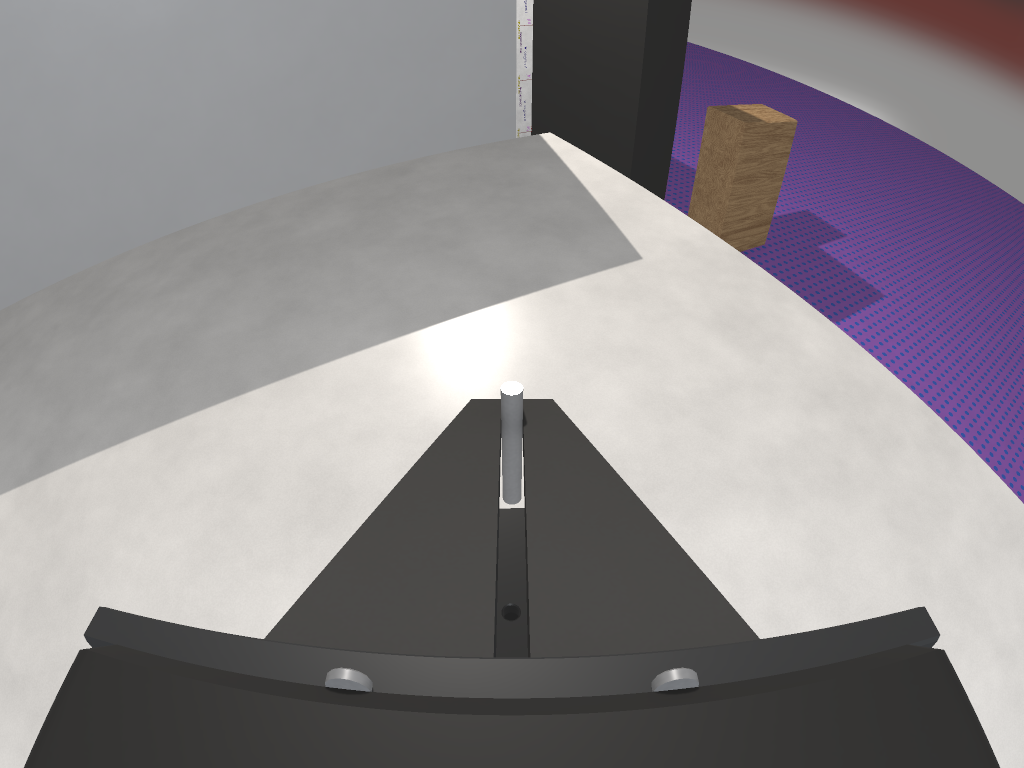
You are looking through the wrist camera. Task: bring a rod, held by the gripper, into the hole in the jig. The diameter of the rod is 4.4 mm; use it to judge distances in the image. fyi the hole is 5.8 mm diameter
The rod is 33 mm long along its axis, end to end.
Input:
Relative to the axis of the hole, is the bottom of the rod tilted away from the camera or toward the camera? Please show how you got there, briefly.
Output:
Bottom at x=512, y=497
30 mm back along its center line: x=511, y=400
If it were straight, that would be at x=512, y=414
The difference has a component of 14.7 px away from the camera
At about 3.79 px/mm, that's 14.7 / 3.79 = 3.9 mm
Its tail end leans asin(3.9 / 30) = 7° that way, so its bottom points toward the camera
Answer: Toward
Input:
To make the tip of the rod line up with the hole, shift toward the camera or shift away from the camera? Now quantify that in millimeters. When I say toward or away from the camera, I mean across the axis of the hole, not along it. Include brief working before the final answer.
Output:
Bottom at x=512, y=497, hole at x=511, y=612
Gap along the axis ≈ 70.5 mm
Pushed straight in, it lands at x=512, y=603
Its miss has a component of 8.4 px away from the camera
Scale that way ≈ 2.65 px/mm
Offset = 8.4 / 2.65 = 3.2 mm
Answer: Toward, 3.2 mm
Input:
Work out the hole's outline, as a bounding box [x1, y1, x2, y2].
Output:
[502, 604, 519, 620]
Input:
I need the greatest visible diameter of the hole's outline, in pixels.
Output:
17 px
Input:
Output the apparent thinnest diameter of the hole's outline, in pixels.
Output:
15 px
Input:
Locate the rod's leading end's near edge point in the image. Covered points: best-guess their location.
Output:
x=512, y=504
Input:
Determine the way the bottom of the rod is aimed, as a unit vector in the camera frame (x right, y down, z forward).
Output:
[0.00, 0.78, 0.62]
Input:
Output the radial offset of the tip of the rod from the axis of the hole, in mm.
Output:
3.2 mm
